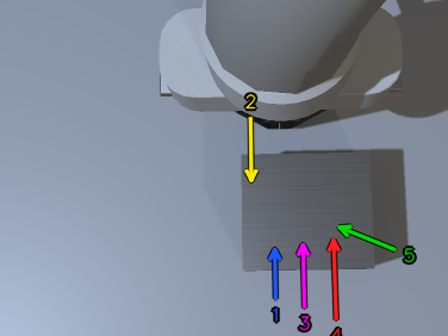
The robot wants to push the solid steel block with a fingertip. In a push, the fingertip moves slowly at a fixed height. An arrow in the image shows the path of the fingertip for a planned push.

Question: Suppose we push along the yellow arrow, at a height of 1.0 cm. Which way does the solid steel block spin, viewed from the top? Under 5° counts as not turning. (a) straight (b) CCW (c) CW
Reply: b
